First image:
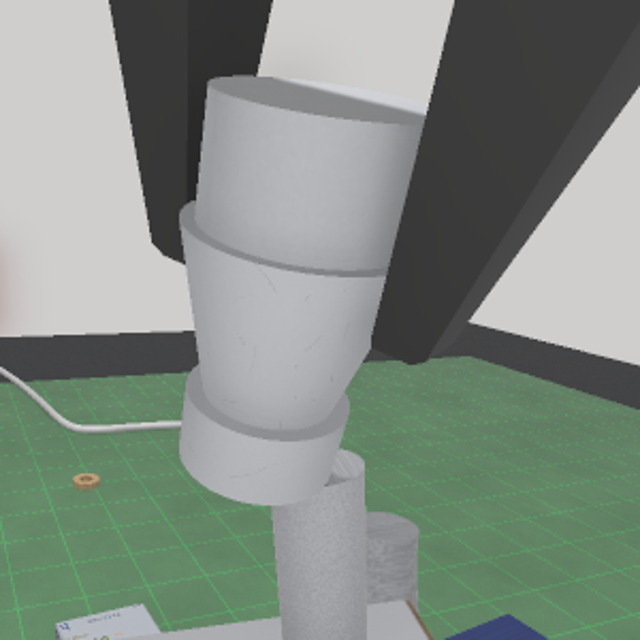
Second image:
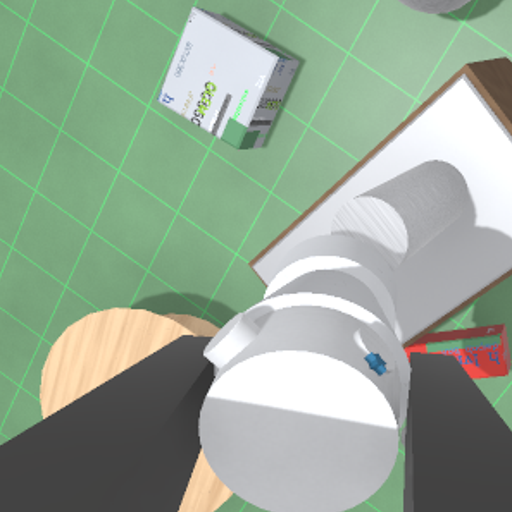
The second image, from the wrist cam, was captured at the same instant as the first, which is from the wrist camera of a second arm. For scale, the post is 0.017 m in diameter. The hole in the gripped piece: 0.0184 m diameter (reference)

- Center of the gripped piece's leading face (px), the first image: x=254, y=455
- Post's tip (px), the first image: x=315, y=465
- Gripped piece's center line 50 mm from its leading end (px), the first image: x=323, y=123
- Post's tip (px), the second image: x=368, y=237
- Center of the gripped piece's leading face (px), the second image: x=334, y=293
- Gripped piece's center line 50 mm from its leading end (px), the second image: x=301, y=428
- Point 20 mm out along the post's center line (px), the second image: x=326, y=265
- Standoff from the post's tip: 5.7 mm
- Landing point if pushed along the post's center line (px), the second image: x=346, y=285
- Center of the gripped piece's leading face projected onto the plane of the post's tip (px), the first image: x=257, y=485

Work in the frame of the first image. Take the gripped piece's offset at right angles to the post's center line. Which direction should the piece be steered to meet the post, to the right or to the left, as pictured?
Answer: It should be steered to the right.

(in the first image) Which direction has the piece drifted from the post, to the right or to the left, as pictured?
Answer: It has drifted to the left.

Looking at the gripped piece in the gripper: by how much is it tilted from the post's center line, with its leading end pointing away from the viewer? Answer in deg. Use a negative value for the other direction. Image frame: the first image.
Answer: 13

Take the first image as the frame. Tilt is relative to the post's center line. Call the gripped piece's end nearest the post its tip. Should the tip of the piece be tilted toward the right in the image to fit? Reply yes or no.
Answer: yes

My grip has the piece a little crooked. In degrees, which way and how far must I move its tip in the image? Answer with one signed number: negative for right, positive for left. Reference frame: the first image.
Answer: -14°

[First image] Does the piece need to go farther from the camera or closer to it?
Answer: Farther from the camera, by 6.5 mm.

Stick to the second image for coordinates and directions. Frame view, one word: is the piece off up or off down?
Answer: down
